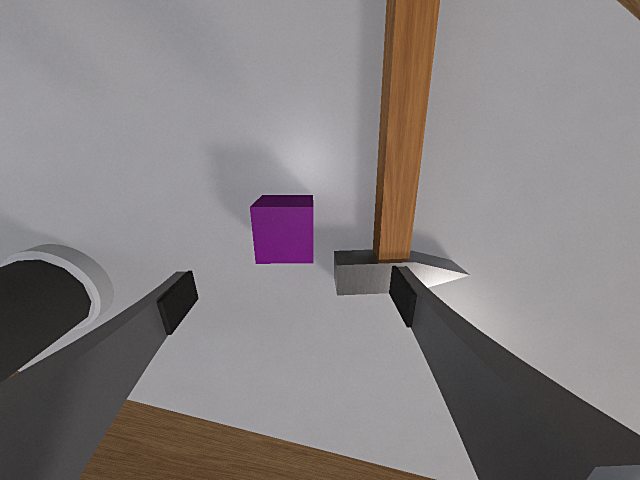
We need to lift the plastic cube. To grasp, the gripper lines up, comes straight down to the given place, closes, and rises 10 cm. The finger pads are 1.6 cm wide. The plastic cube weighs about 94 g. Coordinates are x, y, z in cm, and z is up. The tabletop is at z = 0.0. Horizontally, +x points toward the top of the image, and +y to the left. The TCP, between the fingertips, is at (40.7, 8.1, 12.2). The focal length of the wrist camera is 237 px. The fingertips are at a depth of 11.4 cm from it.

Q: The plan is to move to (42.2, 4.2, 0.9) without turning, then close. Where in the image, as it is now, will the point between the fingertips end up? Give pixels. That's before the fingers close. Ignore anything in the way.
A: (345, 201)

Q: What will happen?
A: A finger hits the plastic cube on the way in.

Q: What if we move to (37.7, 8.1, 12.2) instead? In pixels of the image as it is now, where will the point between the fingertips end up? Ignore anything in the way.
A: (296, 331)

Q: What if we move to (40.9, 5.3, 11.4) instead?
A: (350, 269)

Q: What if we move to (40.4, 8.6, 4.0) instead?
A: (295, 231)

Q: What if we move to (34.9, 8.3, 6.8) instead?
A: (299, 309)

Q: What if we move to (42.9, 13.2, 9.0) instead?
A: (206, 219)

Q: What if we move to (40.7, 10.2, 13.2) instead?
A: (244, 294)

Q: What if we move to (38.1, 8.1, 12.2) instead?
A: (296, 325)

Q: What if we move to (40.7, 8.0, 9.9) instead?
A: (298, 260)
